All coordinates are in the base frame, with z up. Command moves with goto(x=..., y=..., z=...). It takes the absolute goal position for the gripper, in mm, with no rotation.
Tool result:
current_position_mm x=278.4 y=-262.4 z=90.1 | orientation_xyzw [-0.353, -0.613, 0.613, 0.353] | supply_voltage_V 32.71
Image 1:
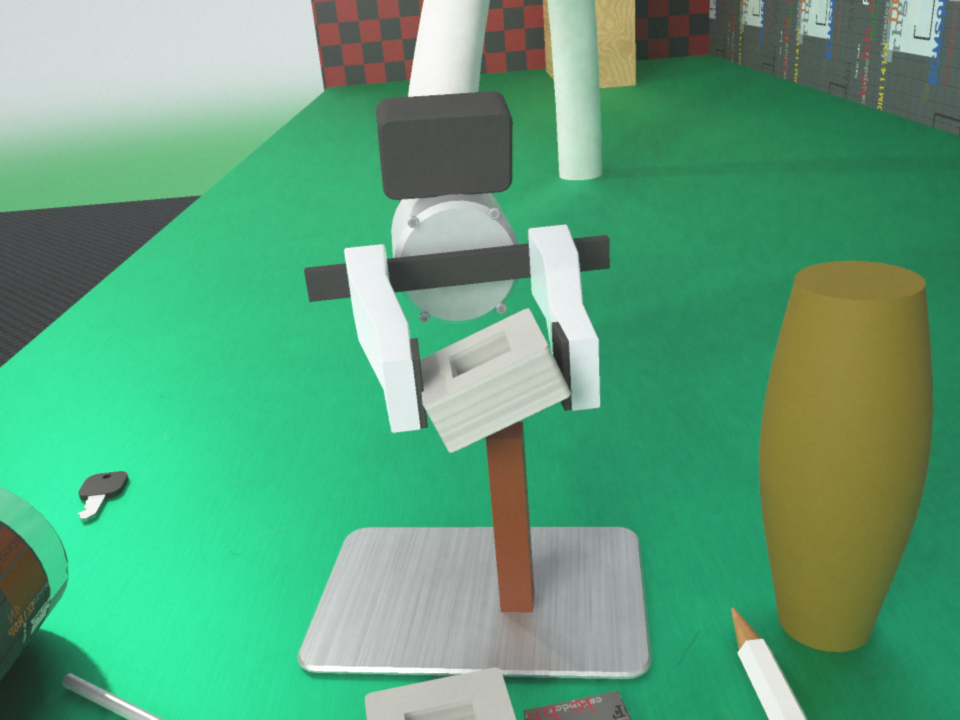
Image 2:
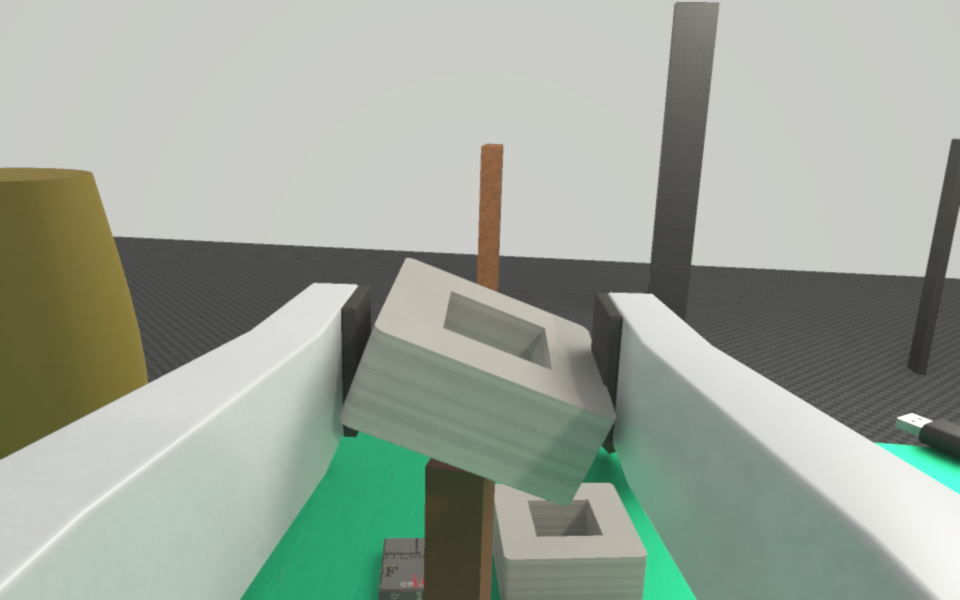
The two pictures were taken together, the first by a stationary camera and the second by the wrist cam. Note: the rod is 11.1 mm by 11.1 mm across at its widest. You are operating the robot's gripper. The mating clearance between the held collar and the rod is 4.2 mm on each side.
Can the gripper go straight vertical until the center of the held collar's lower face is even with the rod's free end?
goto(x=278.4, y=-262.4, z=79.9)
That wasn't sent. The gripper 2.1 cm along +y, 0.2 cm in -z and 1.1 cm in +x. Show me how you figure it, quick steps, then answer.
Now at x=278.4 y=-262.4 z=90.1
Move by x=11.0 y=21.0 z=-2.0
x: 278.4 + 11.0 = 289.4
y: -262.4 + 21.0 = -241.4
z: 90.1 - 2.0 = 88.1
Answer: goto(x=289.4, y=-241.4, z=88.1)
